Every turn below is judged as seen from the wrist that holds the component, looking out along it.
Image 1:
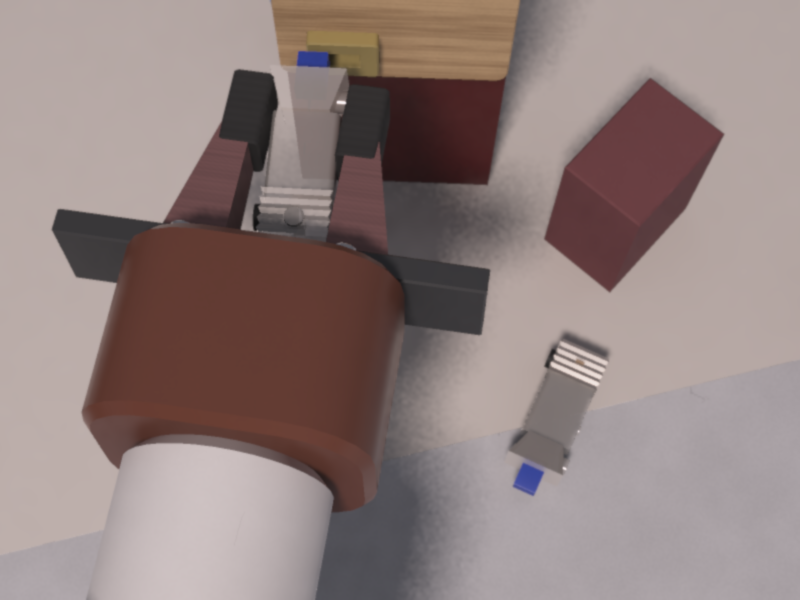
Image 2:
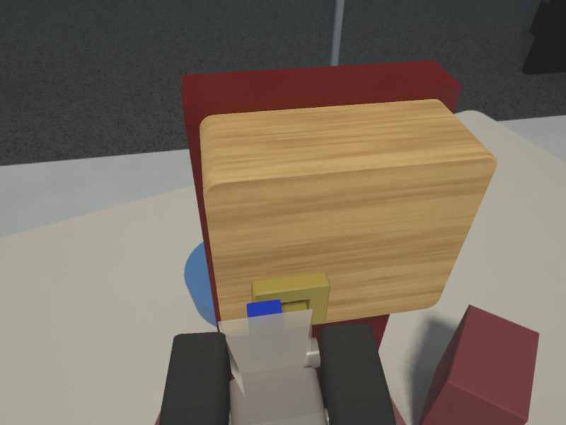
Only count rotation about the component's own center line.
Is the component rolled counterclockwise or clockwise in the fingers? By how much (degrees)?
counterclockwise, 1°
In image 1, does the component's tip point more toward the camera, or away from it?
away
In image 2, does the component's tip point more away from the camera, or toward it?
away
